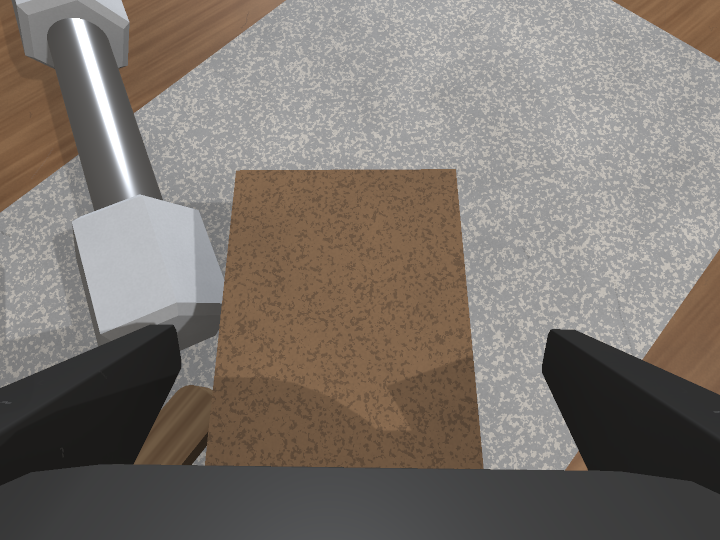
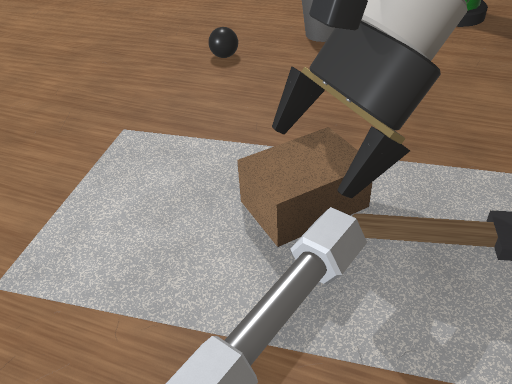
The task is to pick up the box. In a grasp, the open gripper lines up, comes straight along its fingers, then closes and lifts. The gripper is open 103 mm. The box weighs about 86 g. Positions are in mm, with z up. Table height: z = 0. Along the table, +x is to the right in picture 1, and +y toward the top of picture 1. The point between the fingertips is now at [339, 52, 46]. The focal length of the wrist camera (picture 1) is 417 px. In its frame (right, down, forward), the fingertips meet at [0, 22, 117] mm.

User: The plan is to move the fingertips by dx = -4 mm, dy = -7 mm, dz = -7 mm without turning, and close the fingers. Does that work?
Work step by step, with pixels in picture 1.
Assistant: Open fingertips: [171, 371] and [524, 376]
Their height above the table: 40 mm
Way in: clear.
The fingers overlap it by 19 mm from their tips.
Width at the pads: 69 mm
Once gripped, the pads press on it head-on.
Weight: about 86 g
Center of mass: [347, 338]
The pads can hold that.
Answer: Yes

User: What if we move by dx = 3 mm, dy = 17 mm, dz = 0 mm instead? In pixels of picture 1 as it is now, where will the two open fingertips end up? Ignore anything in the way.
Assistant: [196, 287] and [545, 291]

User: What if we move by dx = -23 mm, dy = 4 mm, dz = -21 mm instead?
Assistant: [136, 345] and [445, 348]
